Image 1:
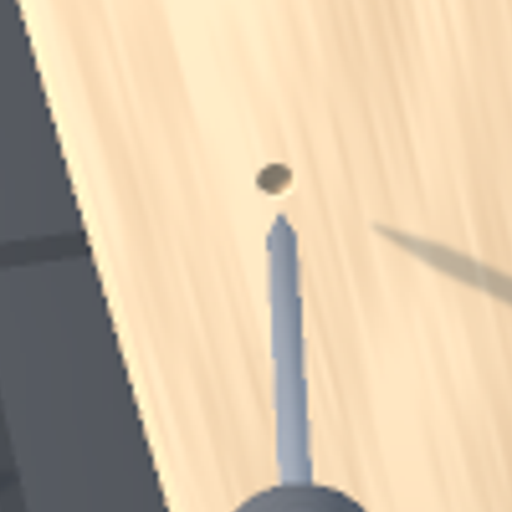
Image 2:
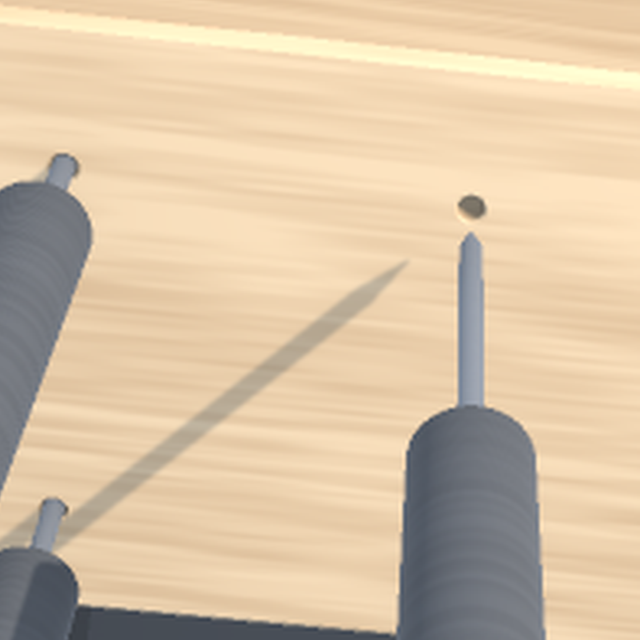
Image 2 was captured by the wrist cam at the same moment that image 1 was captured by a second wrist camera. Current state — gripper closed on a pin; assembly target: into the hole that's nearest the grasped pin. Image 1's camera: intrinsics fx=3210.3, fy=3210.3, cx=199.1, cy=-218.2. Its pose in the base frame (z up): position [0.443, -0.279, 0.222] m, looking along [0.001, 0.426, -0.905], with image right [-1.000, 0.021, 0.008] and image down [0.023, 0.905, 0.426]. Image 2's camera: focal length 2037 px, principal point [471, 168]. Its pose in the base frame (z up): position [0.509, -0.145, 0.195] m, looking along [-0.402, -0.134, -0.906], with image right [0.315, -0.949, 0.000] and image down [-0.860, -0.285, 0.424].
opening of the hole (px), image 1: [276, 181]
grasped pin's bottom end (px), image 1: [280, 214]
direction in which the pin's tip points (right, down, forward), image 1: [-0.01, -0.43, 0.90]
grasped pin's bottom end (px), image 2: [470, 232]
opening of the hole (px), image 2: [470, 209]
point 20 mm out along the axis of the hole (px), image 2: [470, 331]
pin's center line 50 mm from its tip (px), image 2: [470, 627]
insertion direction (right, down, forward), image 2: [0.00, -0.42, 0.91]
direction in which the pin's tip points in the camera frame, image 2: [0.00, -0.42, 0.91]
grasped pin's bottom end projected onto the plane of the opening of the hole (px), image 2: [470, 211]
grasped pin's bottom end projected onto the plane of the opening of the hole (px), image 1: [278, 180]
